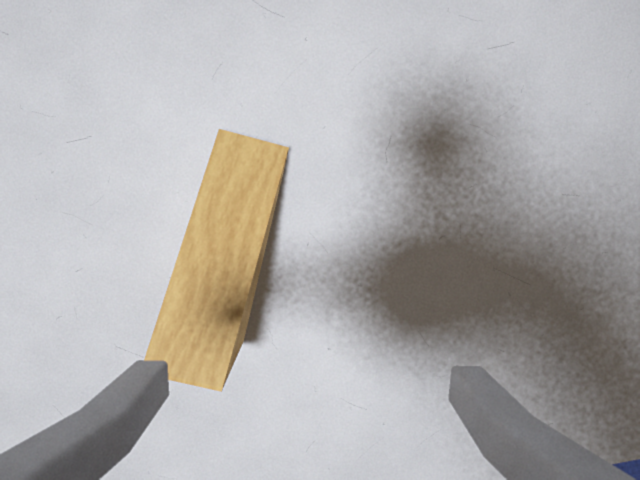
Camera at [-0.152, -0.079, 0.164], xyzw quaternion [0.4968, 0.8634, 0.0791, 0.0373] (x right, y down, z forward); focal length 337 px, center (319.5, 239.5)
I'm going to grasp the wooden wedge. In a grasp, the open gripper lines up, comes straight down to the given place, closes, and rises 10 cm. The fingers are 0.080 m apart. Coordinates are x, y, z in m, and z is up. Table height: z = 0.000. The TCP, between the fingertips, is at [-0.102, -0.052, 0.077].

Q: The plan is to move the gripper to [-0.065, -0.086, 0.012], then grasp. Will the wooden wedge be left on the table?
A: No.
